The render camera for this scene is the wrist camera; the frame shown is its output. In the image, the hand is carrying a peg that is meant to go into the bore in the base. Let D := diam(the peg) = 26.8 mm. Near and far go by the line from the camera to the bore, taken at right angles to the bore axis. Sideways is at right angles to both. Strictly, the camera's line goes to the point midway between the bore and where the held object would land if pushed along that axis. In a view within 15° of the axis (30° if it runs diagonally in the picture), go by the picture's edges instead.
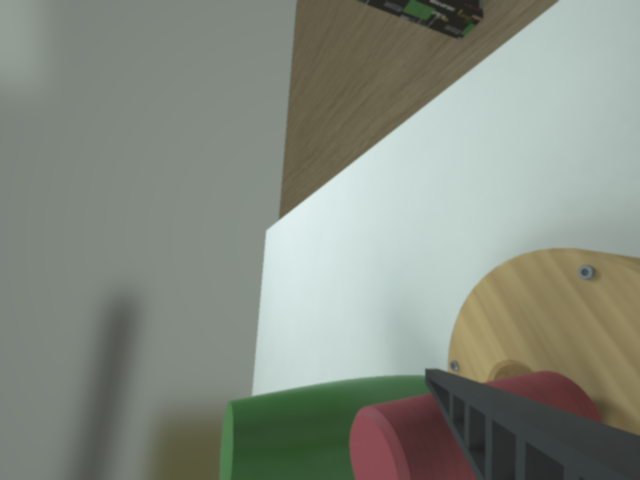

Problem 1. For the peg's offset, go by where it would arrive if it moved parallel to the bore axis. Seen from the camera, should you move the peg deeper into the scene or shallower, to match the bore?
Deeper

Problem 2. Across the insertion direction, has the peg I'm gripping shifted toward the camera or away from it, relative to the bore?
It has shifted toward the camera.

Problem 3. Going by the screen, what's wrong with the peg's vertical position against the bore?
It's low

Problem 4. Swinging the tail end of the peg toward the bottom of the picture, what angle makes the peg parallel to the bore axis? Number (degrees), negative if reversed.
-7
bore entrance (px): (516, 400)
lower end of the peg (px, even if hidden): (560, 411)
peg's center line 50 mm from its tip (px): (446, 444)
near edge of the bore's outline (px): (546, 397)
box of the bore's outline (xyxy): [489, 363, 549, 439]
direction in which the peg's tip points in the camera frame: [0.91, 0.02, 0.40]
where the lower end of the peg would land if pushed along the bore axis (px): (572, 410)
